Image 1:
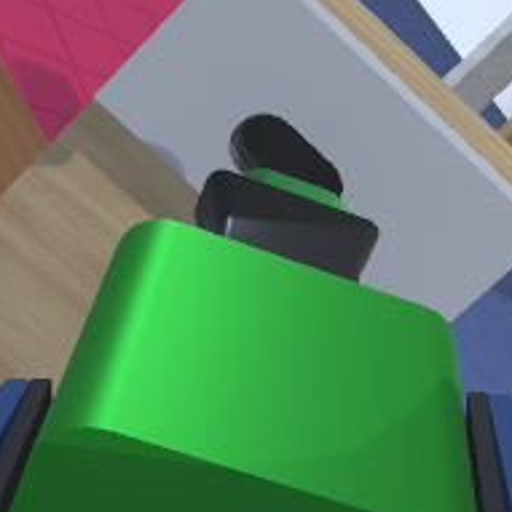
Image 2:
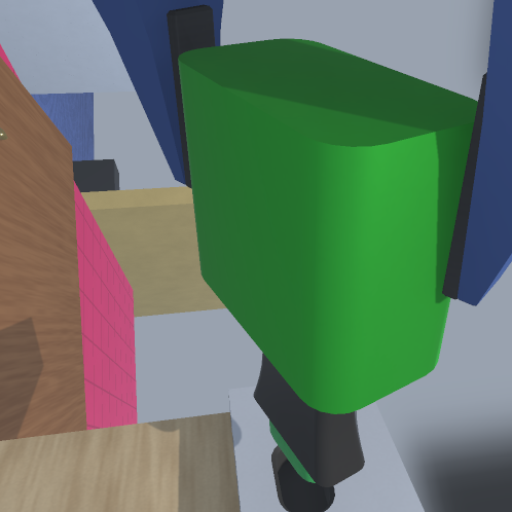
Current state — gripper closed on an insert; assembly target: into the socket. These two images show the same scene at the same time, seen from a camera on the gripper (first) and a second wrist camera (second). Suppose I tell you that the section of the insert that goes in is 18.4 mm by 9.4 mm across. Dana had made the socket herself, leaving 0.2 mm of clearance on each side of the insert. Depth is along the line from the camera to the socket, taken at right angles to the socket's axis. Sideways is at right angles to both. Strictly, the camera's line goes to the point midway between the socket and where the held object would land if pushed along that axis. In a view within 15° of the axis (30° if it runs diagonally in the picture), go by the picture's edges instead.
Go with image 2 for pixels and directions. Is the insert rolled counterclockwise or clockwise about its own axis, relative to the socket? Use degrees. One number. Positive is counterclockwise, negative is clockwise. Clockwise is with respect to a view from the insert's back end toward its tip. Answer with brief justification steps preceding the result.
Across its tip, its midline runs from [285, 456] to [324, 436]
Matched to the socket, that would run from [282, 449] to [327, 442]
So it's rolled about 22° counterclockwise
=> +22

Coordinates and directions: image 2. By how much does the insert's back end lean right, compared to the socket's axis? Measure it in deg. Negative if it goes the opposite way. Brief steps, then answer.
Tip at [305, 445]
50 mm back along its center line: [310, 225]
If it were straight, that would be at [306, 207]
The difference has a component of 3.7 px right
At about 6.6 px/mm, that's 3.7 / 6.6 = 0.6 mm
Its back end leans asin(0.6 / 50) = 1° that way, so its tip points left
=> +1

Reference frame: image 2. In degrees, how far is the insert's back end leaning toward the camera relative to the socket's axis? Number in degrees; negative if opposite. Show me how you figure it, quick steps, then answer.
If it were straight, the insert would be seen about 45° from end-on
It's seen about 38° from end-on
Its back end leans 45 - 38 = 7° toward the camera, so its tip points away from the camera
=> +7

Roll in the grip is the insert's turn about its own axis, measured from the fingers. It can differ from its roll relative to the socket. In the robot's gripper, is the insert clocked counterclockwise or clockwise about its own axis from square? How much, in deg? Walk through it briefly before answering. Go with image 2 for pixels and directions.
Across its tip, its midline runs from [285, 456] to [324, 436]
Square in the fingers, that would run from [290, 461] to [319, 431]
So it's rolled about 20° clockwise
=> Clockwise, 20°

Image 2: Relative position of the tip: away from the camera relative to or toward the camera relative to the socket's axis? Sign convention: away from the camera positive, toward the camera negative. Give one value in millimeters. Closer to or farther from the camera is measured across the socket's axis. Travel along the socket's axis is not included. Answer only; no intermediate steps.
-2.8

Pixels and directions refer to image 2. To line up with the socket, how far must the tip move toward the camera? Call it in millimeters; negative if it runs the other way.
-2.8

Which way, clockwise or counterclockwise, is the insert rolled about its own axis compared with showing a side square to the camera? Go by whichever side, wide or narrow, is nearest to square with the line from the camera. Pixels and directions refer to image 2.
Counterclockwise

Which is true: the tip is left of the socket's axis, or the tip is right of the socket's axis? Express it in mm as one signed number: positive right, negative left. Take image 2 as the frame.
+0.6

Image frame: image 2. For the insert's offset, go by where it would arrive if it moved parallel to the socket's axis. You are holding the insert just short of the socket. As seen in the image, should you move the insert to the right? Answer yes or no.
No
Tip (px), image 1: [289, 204]
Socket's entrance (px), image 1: [285, 167]
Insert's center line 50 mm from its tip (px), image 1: [260, 422]
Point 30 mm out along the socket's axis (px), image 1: [252, 246]
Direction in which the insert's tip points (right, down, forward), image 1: [-0.01, -0.35, 0.94]
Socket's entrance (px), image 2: [302, 474]
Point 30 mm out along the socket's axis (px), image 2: [302, 357]
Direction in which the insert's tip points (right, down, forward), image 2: [-0.01, 0.84, 0.55]
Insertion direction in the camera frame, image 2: [0.00, 0.90, 0.44]
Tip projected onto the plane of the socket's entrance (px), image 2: [305, 485]
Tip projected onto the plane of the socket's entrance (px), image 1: [299, 179]

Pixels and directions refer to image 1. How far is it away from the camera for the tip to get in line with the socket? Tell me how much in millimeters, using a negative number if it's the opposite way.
-1.0
